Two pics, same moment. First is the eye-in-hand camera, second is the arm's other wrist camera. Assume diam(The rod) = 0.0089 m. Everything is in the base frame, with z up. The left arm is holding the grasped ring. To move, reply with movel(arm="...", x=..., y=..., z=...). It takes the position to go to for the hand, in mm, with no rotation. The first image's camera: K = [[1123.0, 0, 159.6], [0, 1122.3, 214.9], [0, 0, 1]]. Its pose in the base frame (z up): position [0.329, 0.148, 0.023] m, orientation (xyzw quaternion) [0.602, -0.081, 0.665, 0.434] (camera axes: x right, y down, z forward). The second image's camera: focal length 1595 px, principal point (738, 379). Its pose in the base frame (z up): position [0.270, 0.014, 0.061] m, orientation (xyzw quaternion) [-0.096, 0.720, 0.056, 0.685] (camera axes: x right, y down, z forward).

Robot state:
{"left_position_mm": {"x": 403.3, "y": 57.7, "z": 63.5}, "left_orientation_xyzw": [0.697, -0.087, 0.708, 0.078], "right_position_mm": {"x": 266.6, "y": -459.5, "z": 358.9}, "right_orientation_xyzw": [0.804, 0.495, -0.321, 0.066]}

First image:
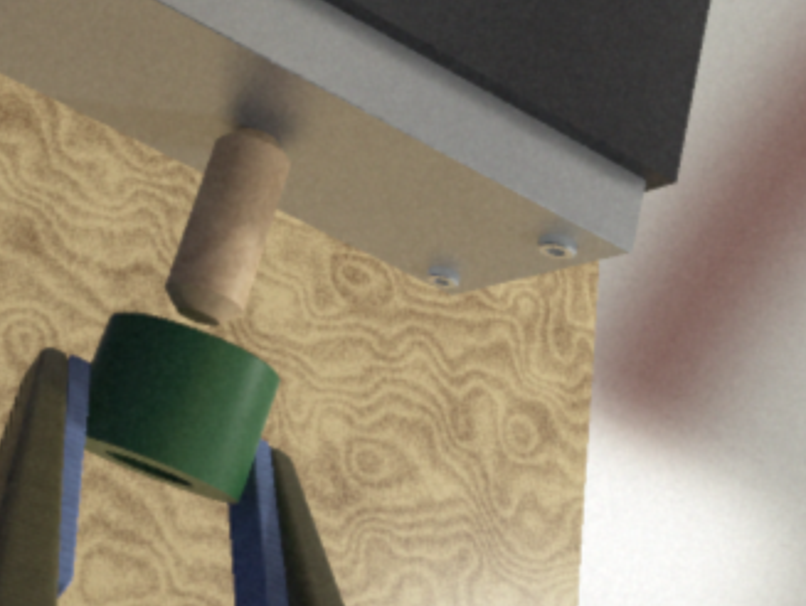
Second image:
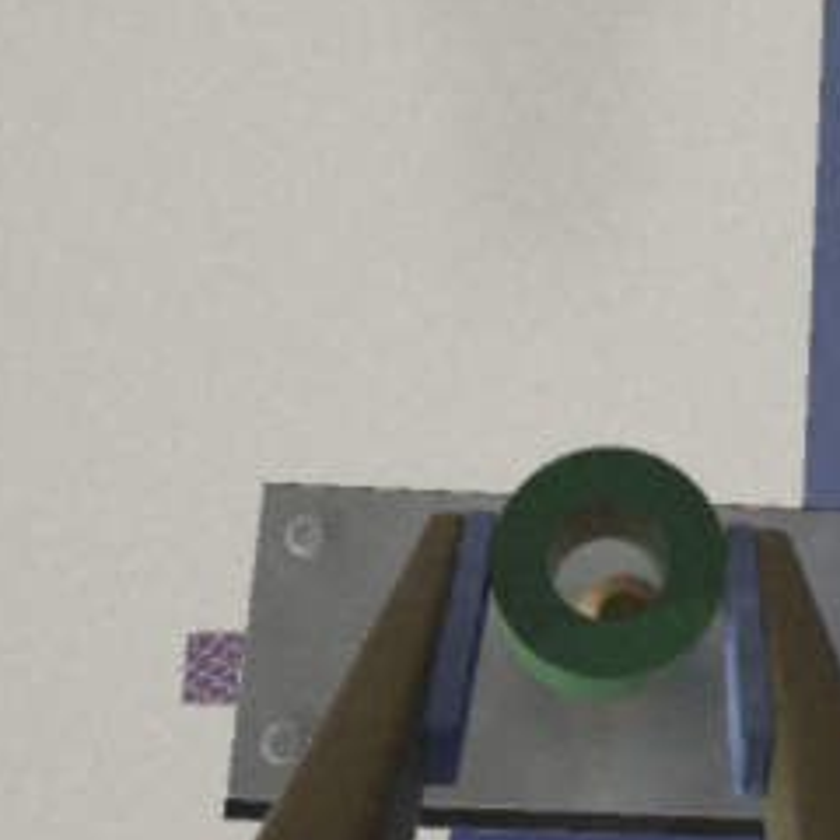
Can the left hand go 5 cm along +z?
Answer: movel(arm="left", x=403.3, y=57.7, z=113.5)
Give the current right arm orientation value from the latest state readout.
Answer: [0.804, 0.495, -0.321, 0.066]
